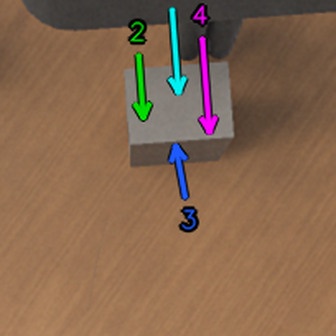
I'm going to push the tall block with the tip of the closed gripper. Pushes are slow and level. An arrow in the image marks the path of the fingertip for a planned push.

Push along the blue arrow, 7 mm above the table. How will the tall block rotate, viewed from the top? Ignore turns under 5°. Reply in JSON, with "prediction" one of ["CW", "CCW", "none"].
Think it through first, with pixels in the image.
The push goes from (185, 197) to (175, 146).
In the image, it goes mostly up.
The center of mass is at (175, 118). Projected to the push's height, it's at (172, 129).
The push's line passes through the center of mass.
Pushing up, through the center of mass, slides it with almost no turn.
Answer: {"prediction": "none"}
